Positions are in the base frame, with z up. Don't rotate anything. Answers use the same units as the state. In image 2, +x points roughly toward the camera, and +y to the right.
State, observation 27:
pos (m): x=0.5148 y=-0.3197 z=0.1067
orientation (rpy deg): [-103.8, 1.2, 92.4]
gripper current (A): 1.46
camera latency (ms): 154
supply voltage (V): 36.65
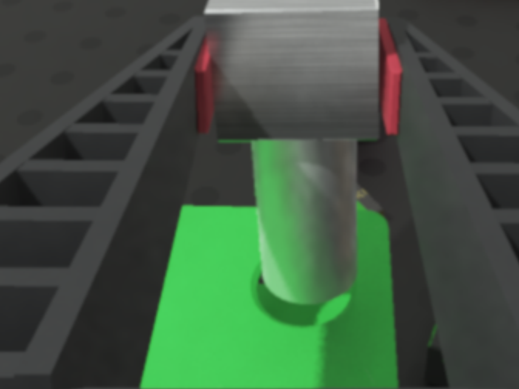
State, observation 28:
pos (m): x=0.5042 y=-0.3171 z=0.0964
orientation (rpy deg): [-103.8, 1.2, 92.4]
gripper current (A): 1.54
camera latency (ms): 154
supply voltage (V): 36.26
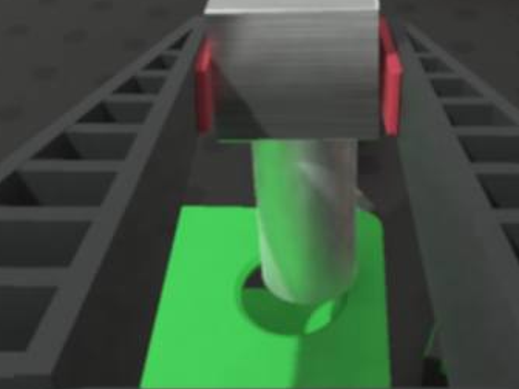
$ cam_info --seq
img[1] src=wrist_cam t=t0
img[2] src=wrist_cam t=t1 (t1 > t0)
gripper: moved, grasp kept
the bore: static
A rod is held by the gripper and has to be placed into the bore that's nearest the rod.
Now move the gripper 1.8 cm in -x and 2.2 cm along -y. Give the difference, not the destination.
x=-0.0180 y=-0.0220 z=0.0000

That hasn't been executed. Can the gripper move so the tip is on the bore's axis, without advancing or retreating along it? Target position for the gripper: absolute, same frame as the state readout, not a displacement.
x=0.5091 y=-0.3216 z=0.0964

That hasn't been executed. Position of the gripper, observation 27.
x=0.5148 y=-0.3197 z=0.1067
